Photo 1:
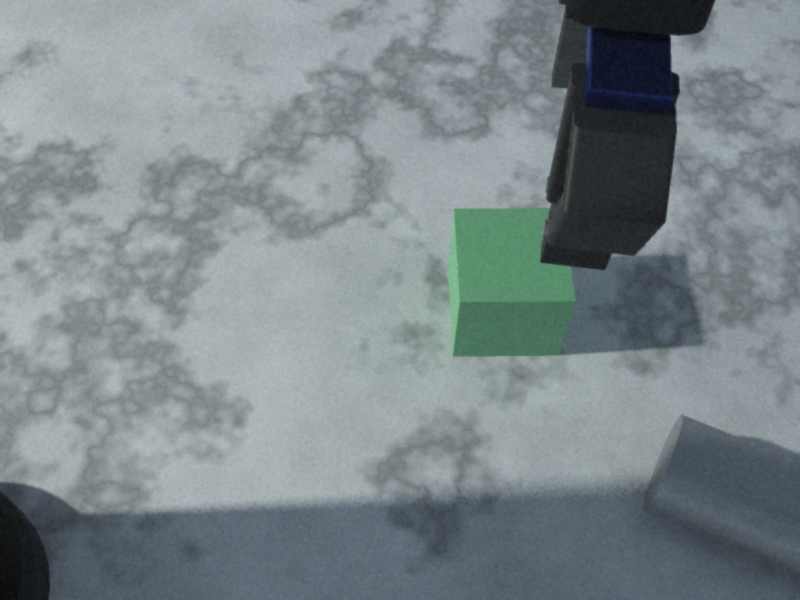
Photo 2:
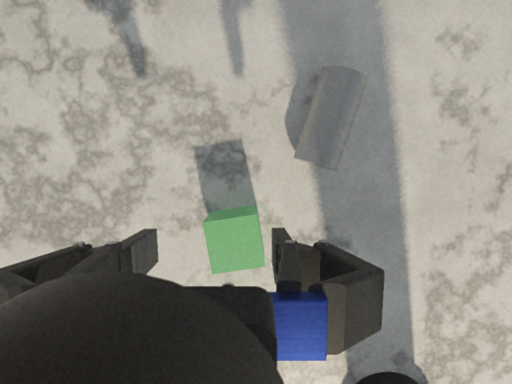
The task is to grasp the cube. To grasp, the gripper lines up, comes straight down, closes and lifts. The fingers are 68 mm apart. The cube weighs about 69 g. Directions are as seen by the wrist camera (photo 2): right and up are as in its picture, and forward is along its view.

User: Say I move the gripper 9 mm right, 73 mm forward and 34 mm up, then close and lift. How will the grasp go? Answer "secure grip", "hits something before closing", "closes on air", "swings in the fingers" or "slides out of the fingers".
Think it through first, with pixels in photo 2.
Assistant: Open fingertips: [199, 189] and [277, 189]
Their height above the table: 12 mm
Way in: clear.
Between the pads: nothing. They close 5 mm to the side of it.
Answer: closes on air

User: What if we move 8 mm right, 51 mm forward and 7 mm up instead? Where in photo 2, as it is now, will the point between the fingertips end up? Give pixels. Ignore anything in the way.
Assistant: [234, 222]

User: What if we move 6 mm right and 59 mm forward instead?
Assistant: [233, 230]

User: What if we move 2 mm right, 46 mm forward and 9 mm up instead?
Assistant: [226, 221]

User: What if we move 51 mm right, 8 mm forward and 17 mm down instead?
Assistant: [297, 268]

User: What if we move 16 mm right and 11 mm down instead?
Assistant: [241, 262]

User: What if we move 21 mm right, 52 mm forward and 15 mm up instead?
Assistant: [251, 213]

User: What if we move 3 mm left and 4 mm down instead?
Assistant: [210, 251]
